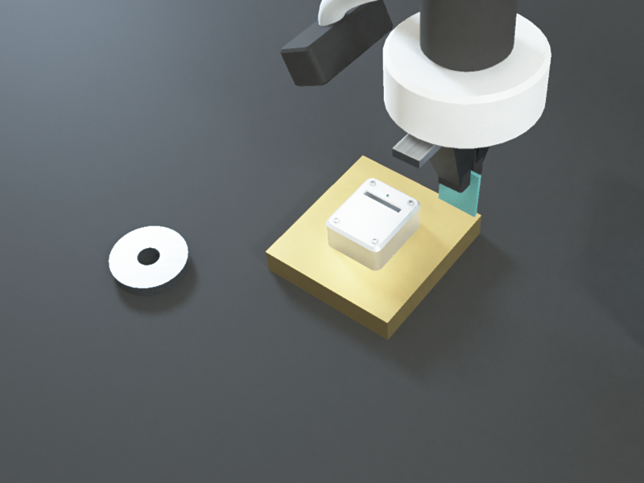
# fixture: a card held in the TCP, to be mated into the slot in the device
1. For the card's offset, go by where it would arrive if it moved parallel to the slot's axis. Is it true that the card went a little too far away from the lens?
No

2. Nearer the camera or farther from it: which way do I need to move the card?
Farther from it.

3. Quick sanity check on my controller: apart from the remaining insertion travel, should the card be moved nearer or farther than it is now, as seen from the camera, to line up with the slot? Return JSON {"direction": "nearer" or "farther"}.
{"direction": "farther"}

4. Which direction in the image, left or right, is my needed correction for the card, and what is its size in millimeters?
Left, 42.2 mm

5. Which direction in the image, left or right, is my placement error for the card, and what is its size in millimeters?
Right, 42.2 mm

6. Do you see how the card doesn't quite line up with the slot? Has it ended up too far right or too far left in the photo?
It's ended up too far right.
